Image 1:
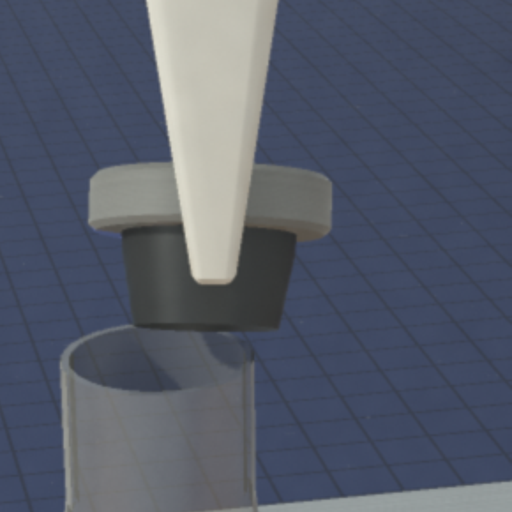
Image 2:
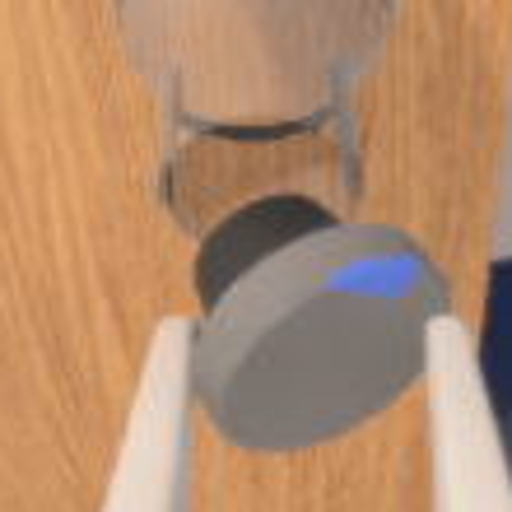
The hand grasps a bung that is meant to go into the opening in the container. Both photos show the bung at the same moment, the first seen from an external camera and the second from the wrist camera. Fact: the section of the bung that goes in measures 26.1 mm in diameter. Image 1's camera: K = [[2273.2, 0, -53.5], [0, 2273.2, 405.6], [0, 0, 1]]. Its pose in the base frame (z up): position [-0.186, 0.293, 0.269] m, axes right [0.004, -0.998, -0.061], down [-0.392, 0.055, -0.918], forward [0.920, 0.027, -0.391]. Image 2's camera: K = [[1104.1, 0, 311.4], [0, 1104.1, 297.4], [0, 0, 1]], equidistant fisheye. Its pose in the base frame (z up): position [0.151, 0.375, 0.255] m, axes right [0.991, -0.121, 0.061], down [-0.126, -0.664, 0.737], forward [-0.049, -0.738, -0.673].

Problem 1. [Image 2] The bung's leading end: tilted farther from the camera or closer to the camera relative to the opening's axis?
closer
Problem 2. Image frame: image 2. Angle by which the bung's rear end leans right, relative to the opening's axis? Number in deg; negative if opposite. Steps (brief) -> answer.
Leading end at (262, 252)
20 mm back along its center line: (329, 350)
If it were straight, that would be at (267, 360)
The difference has a component of 62.7 px right
At about 7.52 px/mm, that's 62.7 / 7.52 = 8.3 mm
Its rear end leans asin(8.3 / 20) = 25° that way, so its leading end points left
Answer: 25
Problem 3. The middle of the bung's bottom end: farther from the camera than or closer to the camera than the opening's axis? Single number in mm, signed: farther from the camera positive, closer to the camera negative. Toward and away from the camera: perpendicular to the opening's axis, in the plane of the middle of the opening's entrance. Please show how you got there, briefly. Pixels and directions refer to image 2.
Image 2: leading end at (262, 252), opening at (259, 191)
Image 1: leading end at (205, 327), opening at (156, 357)
Let g be the gap along the axis, d the offset away from image 2's camera, and s the offset to the right in image 2
s ≈ 0.0 mm
In image 2 it looks 8.8 mm out along the axis: 0.67 g + 0.74 d = 8.8
In image 1 it looks 4.3 mm out along the axis: 0.93 g - 0.02 d + 0.37 s = 4.3
Solving: g = 4.8 mm, d = 7.6 mm
Answer: 7.6
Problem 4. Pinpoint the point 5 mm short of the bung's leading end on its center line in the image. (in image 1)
(206, 294)
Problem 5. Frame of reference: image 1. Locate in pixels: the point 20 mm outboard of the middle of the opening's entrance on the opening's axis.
(153, 233)
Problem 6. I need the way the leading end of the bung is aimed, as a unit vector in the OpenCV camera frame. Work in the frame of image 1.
[-0.03, 1.00, -0.02]
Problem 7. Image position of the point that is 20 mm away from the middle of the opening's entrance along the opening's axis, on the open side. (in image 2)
(264, 295)
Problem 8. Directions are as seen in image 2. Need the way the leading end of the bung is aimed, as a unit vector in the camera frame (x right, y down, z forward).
[-0.47, -0.68, 0.57]
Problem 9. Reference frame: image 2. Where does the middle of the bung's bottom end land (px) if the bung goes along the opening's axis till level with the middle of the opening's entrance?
(261, 229)
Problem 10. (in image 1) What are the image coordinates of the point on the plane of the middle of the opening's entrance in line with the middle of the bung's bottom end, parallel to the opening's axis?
(206, 356)
